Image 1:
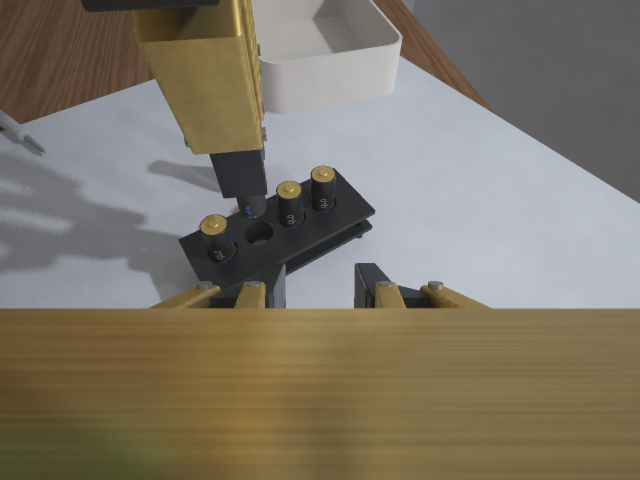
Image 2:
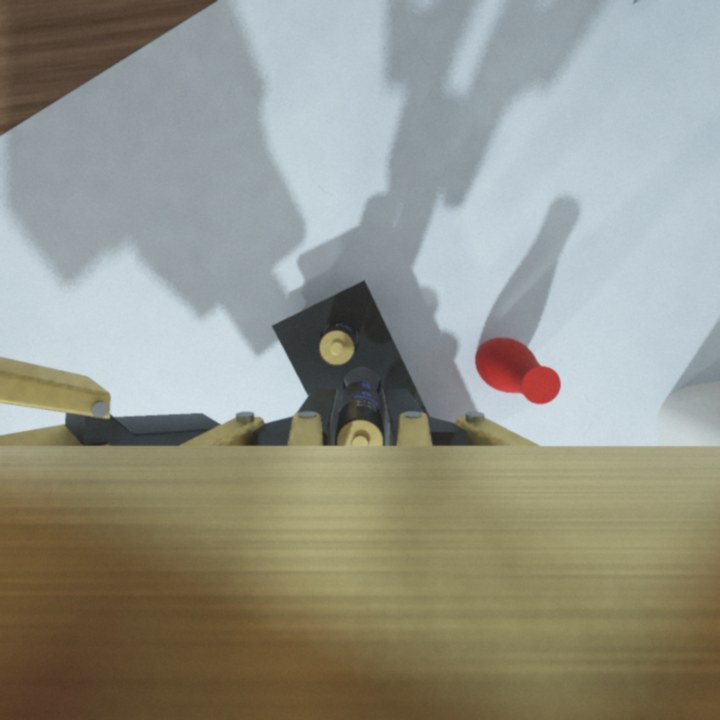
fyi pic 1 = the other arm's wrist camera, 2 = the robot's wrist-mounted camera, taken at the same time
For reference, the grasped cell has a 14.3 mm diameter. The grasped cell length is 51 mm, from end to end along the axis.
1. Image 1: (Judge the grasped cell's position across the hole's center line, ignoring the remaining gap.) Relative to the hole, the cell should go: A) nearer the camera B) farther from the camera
B
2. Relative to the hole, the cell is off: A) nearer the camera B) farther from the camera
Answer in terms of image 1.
A
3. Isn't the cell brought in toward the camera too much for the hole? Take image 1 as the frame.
Yes
